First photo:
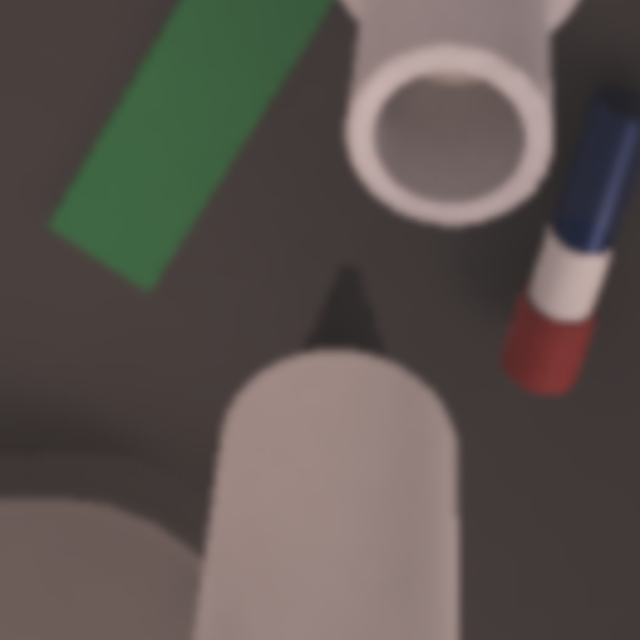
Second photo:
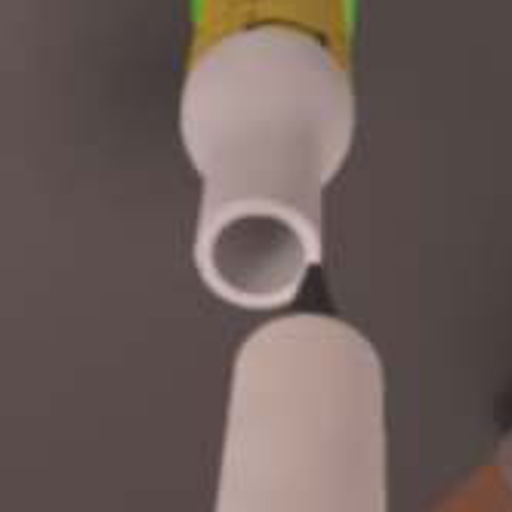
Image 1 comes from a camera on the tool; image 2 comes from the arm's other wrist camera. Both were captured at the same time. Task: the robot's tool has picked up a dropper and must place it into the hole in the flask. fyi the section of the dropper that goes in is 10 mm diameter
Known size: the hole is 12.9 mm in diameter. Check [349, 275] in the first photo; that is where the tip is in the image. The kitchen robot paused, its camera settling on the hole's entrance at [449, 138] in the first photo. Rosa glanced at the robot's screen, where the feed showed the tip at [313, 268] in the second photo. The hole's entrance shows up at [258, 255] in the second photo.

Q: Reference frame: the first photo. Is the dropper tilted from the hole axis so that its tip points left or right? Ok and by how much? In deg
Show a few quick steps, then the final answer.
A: Tip at [349, 275]
30 mm back along its center line: [333, 534]
If it were straight, that would be at [319, 539]
The difference has a component of 13.9 px right
At about 15.1 px/mm, that's 13.9 / 15.1 = 0.9 mm
Its back end leans asin(0.9 / 30) = 2° that way, so its tip points left
Final answer: 2° left
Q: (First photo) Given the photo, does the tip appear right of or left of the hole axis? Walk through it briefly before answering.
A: Tip at [349, 275], hole at [449, 138]
Gap along the axis ≈ 11.9 mm
Pushed straight in, it lands at [358, 192]
Its miss has a component of 85.6 px left
Scale that way ≈ 11.97 px/mm
Offset = 85.6 / 11.97 = 7.2 mm
Final answer: Left
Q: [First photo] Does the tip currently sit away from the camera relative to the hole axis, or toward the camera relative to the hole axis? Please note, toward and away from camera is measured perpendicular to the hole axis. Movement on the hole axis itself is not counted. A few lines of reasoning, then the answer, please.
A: The first photo: tip at [349, 275], hole at [449, 138]
The second photo: tip at [313, 268], hole at [258, 255]
Let g be the gap along the axis, d the offset away from the first photo's camera, and s the offset to the right in the first photo
s ≈ -7.2 mm
In the first photo it looks 11.1 mm out along the axis: 0.52 g + 0.85 d + 0.03 s = 11.1
In the second photo it looks 1.1 mm out along the axis: 0.53 g - 0.85 d + 0.01 s = 1.1
Solving: g = 11.9 mm, d = 6.0 mm
Final answer: Away
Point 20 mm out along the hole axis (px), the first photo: [442, 279]
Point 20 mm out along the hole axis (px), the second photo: [252, 344]
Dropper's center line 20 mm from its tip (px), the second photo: [308, 369]
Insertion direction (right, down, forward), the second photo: [0.03, -0.33, 0.94]
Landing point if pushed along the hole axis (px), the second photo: [313, 219]
